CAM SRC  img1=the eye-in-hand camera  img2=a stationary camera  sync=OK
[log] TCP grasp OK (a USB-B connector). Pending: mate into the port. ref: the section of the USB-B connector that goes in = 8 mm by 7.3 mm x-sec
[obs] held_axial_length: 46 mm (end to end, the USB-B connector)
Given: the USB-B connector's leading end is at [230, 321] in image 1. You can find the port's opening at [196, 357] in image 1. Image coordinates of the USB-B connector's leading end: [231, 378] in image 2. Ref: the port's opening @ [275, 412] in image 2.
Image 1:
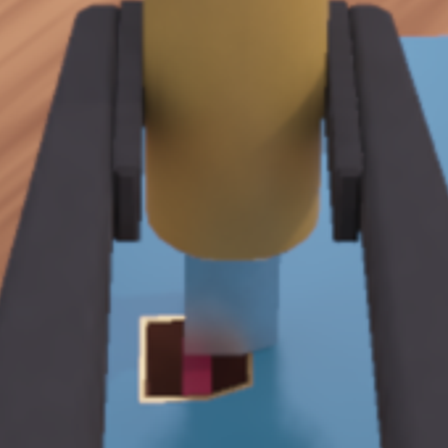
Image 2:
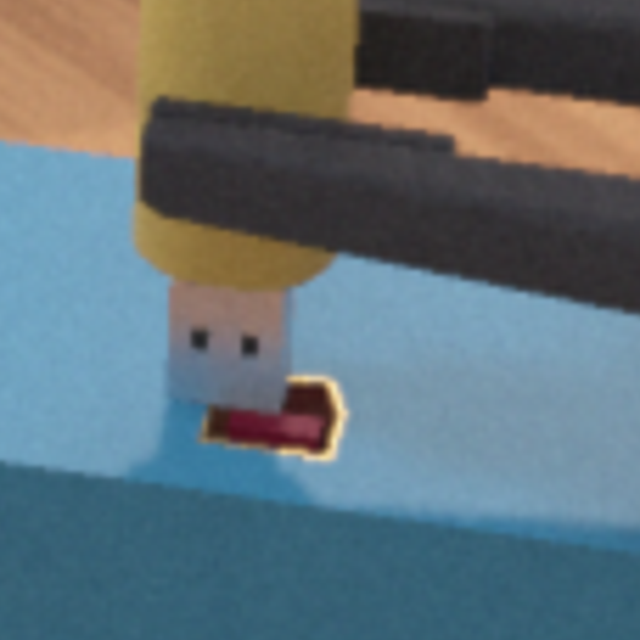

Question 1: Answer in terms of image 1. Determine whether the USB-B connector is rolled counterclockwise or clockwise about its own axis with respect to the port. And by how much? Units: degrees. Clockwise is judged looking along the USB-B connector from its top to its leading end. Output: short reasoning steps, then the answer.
Across its leading end, its midline runs from [184, 321] to [276, 321]
Matched to the port, that would run from [184, 321] to [276, 321]
So it's rolled about 0°
Answer: 0°

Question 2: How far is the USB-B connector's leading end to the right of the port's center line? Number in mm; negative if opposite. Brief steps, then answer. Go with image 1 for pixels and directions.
Leading end at [230, 321], port at [196, 357]
Gap along the axis ≈ 0.3 mm
Pushed straight in, it lands at [230, 324]
Its miss has a component of 35.6 px right
Scale that way ≈ 12.74 px/mm
Offset = 35.6 / 12.74 = 2.8 mm
Answer: 2.8

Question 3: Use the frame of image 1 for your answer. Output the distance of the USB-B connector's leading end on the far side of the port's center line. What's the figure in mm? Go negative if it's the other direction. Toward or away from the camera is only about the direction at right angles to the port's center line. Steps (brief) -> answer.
Image 1: leading end at [230, 321], port at [196, 357]
Image 2: leading end at [231, 378], port at [275, 412]
Let g be the gap along the axis, d the offset away from image 1's camera, and s the offset to the right in image 1
s ≈ 2.8 mm
In image 1 it looks 2.6 mm out along the axis: 0.73 g + 0.68 d - 0.01 s = 2.6
In image 2 it looks -3.2 mm across the axis (right is positive): -0.99 d + 0.14 s = -3.2
Solving: g = 0.2 mm, d = 3.6 mm
Answer: 3.6

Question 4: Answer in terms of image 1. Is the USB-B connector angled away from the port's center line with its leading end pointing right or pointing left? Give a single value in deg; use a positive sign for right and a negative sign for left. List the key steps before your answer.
Leading end at [230, 321]
20 mm back along its center line: [233, 119]
If it were straight, that would be at [222, 120]
The difference has a component of 10.8 px right
At about 13.36 px/mm, that's 10.8 / 13.36 = 0.8 mm
Its top leans asin(0.8 / 20) = 2° that way, so its leading end points left
Answer: -2
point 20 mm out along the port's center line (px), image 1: [186, 154]
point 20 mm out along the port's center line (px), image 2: [285, 183]
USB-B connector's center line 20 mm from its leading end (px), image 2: [242, 142]
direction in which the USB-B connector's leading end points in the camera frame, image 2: [0.03, 0.80, 0.61]
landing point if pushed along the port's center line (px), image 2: [231, 382]
